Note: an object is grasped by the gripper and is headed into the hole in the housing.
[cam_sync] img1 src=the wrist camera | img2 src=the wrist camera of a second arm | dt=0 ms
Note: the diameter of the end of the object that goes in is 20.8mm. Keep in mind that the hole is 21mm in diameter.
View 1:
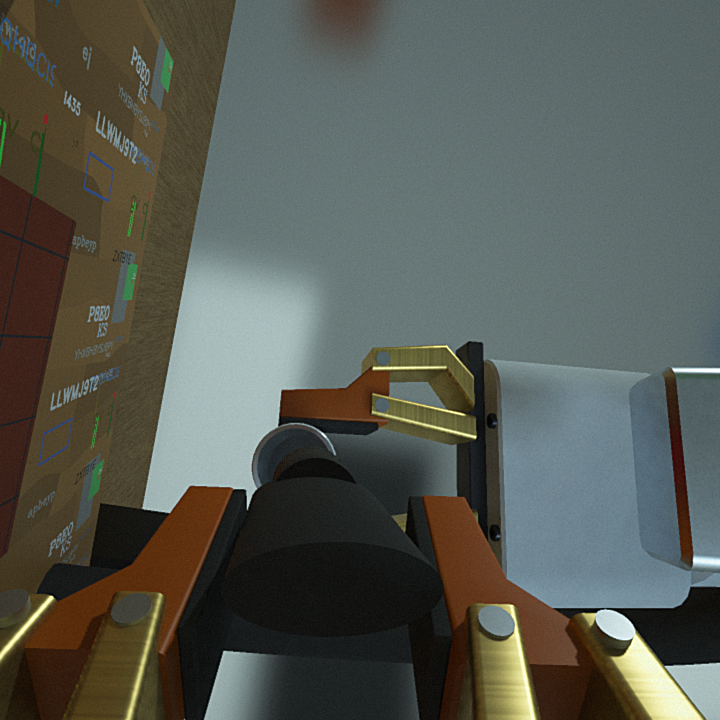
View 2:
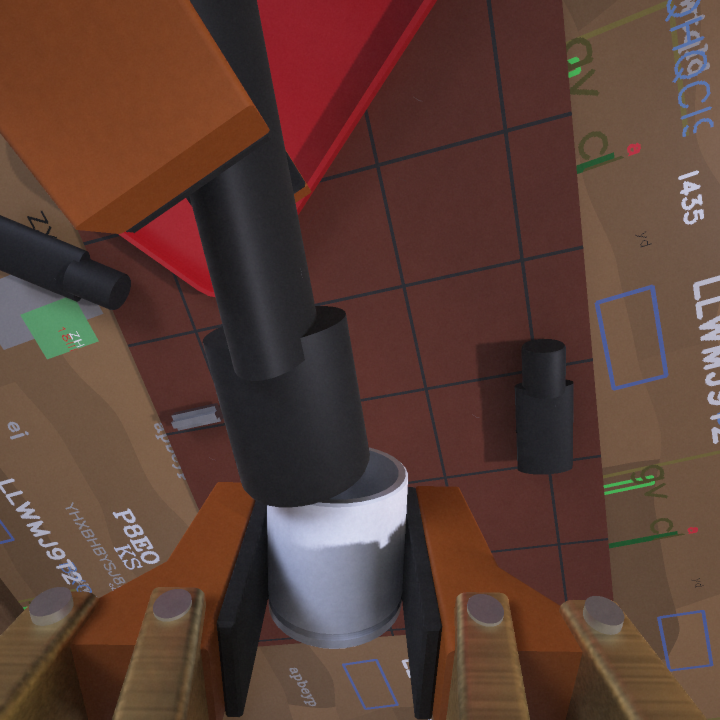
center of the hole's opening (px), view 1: (294, 465)
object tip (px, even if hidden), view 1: (310, 483)
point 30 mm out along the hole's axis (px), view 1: (281, 460)
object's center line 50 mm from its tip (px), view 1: (323, 537)
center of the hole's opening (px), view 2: (337, 469)
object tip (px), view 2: (307, 469)
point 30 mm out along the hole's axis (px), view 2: (340, 294)
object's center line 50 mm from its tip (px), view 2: (232, 132)
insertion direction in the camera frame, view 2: [-0.03, 0.98, 0.21]
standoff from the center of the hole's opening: 2 mm
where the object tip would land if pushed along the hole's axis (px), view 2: (307, 482)
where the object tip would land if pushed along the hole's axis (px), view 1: (310, 483)
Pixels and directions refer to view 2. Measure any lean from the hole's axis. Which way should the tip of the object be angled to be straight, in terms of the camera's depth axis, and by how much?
Toward the camera, 6°
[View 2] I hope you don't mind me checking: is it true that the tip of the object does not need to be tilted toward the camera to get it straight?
No
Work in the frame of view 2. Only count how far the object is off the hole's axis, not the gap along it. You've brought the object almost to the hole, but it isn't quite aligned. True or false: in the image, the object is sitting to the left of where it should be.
True
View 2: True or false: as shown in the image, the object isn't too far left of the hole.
False
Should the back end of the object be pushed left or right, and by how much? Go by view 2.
Right, 11°
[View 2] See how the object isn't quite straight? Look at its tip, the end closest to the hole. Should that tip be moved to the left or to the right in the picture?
Left
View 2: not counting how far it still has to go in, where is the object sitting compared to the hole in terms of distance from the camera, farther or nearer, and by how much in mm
nearer, 5 mm
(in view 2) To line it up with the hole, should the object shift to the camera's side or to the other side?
the other side
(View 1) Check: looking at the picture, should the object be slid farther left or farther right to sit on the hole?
Farther left
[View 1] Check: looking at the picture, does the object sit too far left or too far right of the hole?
Too far right
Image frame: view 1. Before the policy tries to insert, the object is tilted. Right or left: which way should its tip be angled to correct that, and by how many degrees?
Right, 6 degrees
